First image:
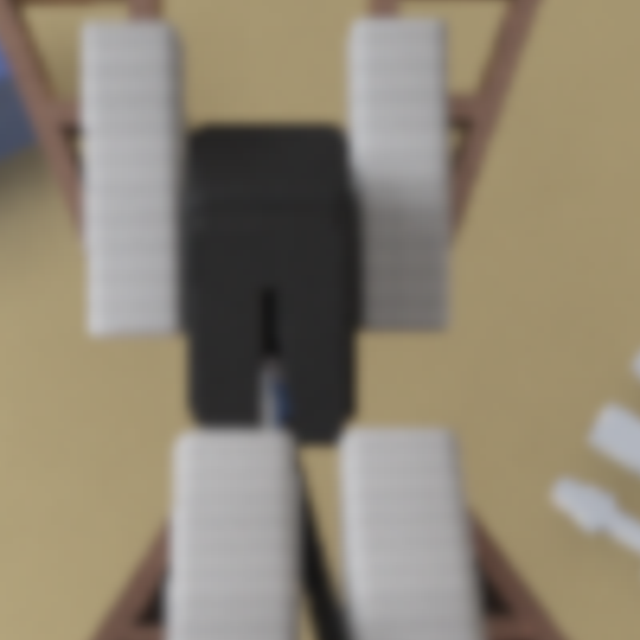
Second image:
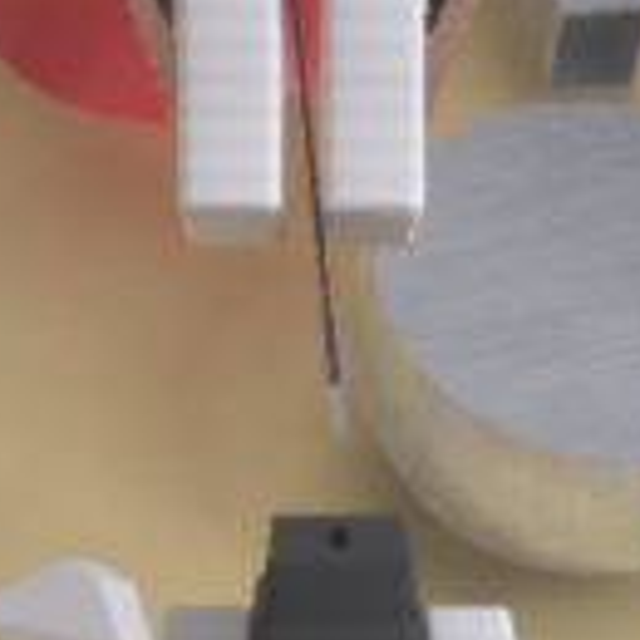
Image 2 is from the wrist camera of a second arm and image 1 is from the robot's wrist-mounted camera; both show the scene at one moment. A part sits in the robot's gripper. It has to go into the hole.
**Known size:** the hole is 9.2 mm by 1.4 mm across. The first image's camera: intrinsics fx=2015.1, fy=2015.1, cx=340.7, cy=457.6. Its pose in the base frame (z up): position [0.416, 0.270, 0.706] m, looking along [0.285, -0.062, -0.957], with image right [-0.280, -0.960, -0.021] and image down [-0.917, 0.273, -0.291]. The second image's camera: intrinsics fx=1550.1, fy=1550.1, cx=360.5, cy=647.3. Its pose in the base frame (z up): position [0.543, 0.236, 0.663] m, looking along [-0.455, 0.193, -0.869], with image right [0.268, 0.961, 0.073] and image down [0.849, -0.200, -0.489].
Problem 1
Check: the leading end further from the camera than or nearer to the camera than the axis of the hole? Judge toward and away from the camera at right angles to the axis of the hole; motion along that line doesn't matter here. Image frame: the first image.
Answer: Further

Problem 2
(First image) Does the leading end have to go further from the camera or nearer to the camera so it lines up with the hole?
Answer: Nearer
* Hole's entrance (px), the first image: (271, 341)
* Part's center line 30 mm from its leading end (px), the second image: (300, 59)
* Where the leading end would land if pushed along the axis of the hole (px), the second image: (338, 533)
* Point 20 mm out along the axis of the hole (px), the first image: (272, 453)
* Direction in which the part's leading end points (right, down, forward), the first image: [-0.15, -0.47, 0.87]

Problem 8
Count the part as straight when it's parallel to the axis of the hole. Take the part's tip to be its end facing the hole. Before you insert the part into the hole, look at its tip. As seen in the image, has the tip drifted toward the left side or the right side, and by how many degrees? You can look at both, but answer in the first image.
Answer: The left side, 6 degrees

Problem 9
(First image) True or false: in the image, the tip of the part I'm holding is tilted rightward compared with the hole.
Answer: False
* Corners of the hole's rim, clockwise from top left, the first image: (261, 290), (279, 289), (280, 392), (263, 392)
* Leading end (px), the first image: (271, 408)
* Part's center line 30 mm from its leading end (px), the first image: (323, 613)
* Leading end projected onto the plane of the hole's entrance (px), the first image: (270, 359)
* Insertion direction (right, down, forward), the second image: [-0.01, 0.96, 0.28]
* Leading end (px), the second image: (339, 427)
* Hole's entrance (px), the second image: (337, 536)

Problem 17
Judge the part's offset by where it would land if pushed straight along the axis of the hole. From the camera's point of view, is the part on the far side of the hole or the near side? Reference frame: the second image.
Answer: The far side
